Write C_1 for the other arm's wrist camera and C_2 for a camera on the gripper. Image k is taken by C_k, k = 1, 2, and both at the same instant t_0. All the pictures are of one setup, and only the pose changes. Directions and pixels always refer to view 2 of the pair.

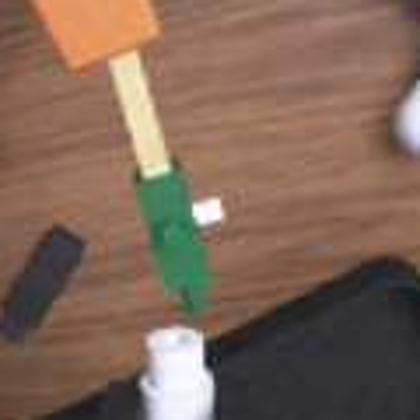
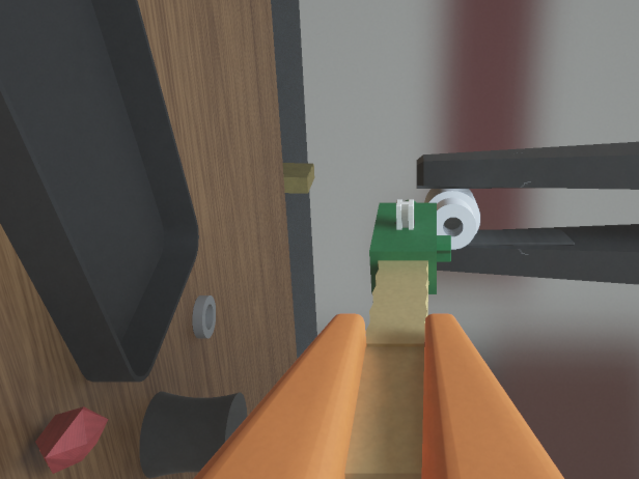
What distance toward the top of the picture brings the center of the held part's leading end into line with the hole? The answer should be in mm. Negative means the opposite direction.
-4
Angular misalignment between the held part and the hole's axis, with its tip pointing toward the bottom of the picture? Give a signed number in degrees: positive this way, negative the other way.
-13
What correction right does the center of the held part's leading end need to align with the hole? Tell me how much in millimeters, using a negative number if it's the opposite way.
9
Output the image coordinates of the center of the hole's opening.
(453, 226)
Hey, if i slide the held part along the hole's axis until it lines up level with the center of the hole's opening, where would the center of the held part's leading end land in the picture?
(410, 206)
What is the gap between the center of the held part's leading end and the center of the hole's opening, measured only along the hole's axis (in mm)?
1

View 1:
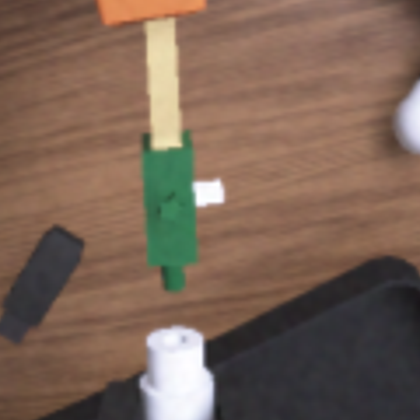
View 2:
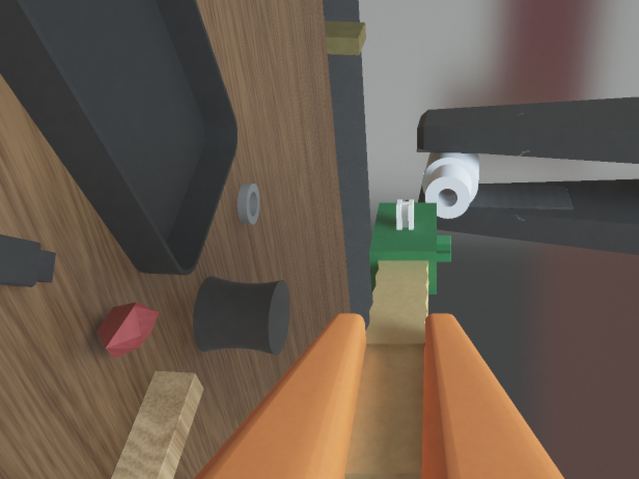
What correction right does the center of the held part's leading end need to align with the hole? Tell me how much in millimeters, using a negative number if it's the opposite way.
7
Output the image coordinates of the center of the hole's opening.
(447, 197)
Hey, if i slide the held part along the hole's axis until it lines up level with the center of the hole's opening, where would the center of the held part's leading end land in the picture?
(413, 195)
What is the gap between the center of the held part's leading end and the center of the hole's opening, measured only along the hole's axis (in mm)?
7

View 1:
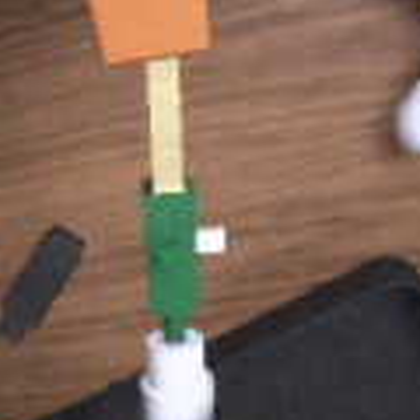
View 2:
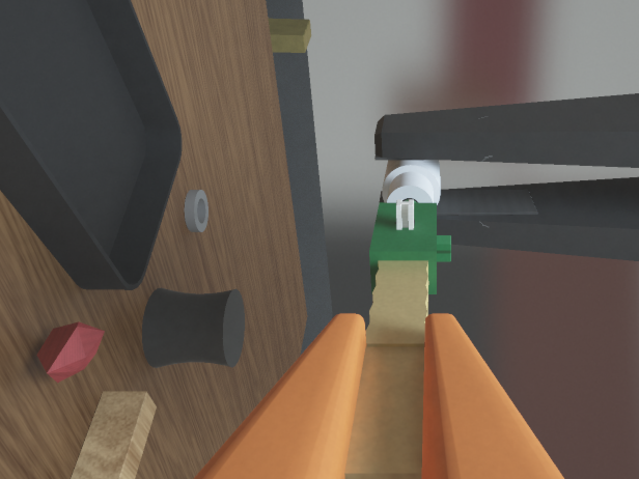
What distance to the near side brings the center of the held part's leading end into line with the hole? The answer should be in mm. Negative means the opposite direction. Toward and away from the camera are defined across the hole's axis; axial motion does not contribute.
0
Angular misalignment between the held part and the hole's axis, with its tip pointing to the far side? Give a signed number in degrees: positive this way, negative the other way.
0
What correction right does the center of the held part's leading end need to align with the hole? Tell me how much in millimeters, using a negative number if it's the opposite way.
0
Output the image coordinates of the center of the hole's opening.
(409, 207)
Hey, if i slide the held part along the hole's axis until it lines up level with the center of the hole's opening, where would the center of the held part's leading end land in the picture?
(409, 207)
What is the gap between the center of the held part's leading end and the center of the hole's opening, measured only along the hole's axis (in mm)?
0
